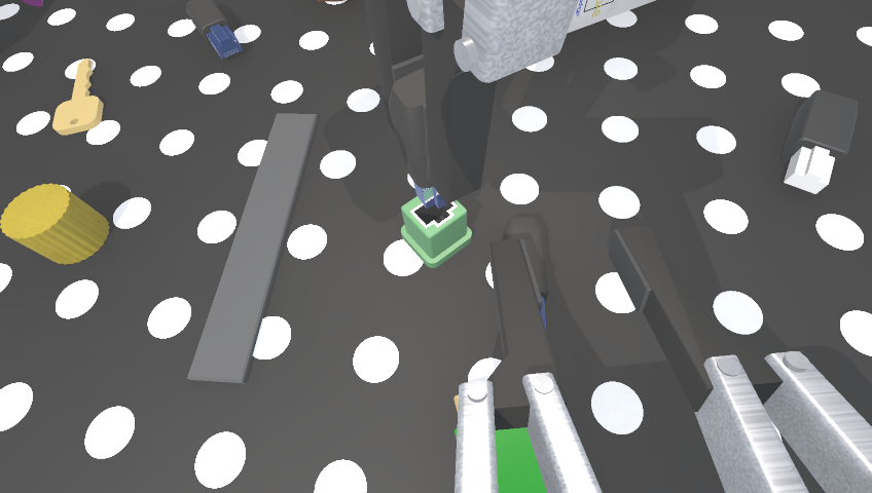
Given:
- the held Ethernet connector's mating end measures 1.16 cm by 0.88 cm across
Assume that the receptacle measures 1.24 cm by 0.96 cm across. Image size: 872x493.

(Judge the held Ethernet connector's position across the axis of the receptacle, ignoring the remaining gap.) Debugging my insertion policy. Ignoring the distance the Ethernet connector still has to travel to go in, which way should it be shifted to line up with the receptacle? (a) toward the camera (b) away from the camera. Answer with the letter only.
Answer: b
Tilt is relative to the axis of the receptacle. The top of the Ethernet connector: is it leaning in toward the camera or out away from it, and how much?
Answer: In toward the camera, 2 degrees
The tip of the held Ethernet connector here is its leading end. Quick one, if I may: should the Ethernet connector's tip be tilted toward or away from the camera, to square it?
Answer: Toward
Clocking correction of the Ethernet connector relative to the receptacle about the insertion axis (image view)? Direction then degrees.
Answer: CCW 8 deg
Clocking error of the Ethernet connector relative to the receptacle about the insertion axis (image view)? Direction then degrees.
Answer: CW 8 deg
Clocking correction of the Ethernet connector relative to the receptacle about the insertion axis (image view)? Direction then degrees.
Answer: CCW 8 deg
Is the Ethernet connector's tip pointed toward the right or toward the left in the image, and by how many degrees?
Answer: Toward the right, 2°
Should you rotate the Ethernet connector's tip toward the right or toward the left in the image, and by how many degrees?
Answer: Toward the left, 2°
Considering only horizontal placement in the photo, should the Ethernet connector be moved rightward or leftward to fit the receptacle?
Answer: It should be moved leftward.
